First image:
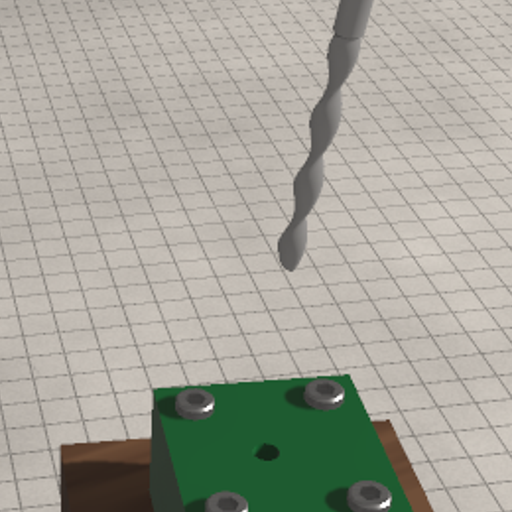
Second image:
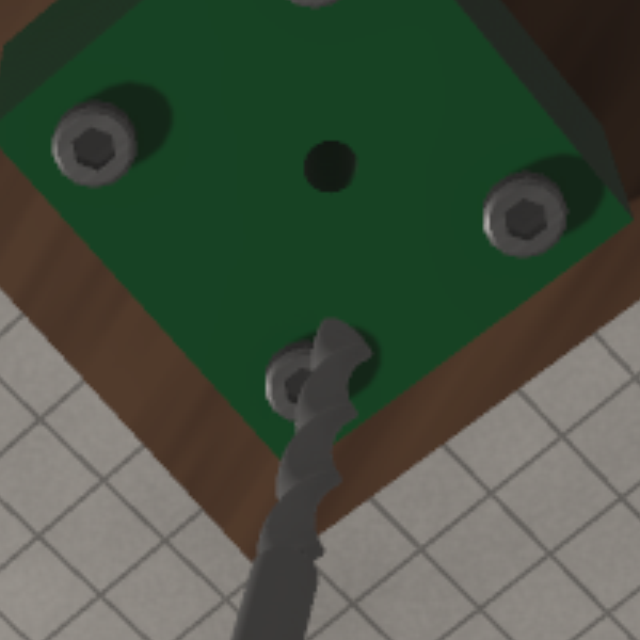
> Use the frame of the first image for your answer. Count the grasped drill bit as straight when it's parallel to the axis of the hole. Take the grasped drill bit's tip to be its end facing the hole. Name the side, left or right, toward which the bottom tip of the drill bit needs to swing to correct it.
right

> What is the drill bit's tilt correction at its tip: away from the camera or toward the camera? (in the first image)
The tip needs 2° toward the camera.
